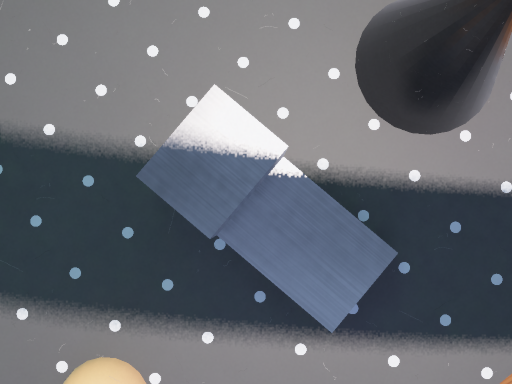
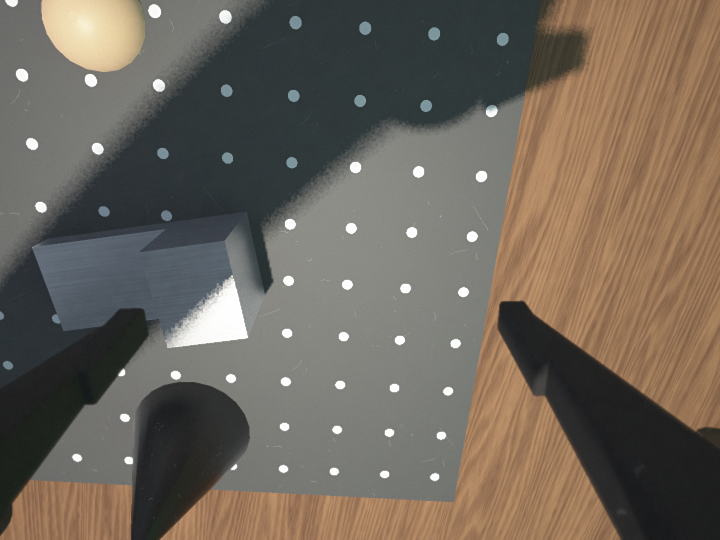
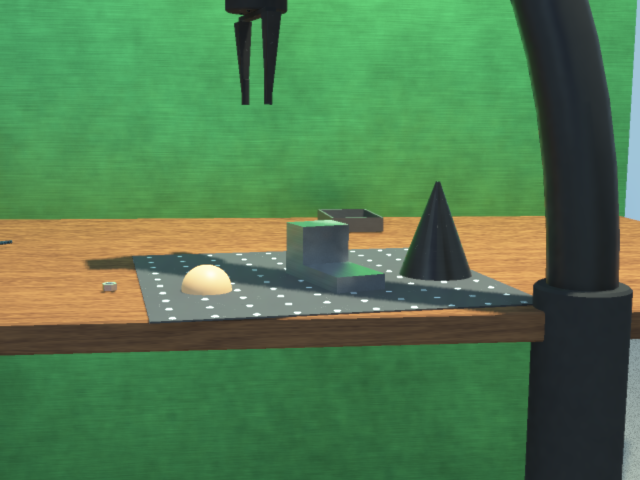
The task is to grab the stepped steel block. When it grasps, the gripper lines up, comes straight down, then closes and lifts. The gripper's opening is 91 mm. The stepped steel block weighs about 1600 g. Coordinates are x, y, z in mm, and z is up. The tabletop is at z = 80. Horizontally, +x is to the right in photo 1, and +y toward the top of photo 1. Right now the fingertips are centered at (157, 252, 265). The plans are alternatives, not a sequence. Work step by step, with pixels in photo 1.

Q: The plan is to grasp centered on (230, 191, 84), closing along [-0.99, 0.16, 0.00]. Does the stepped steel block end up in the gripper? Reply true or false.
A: Open fingertips: (113, 228) and (275, 253)
Their height above the table: 4 mm
Way in: a finger hits the stepped steel block at (288, 250).
Answer: false

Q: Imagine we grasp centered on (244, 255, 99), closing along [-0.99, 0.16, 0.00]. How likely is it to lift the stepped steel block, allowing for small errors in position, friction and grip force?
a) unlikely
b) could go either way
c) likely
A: Open fingertips: (134, 106) and (303, 133)
Their height above the table: 19 mm
Way in: clear.
The fingers overlap it by 38 mm from their tips.
They meet a corner or a slope.
That's too steep for friction to hold.
Answer: a
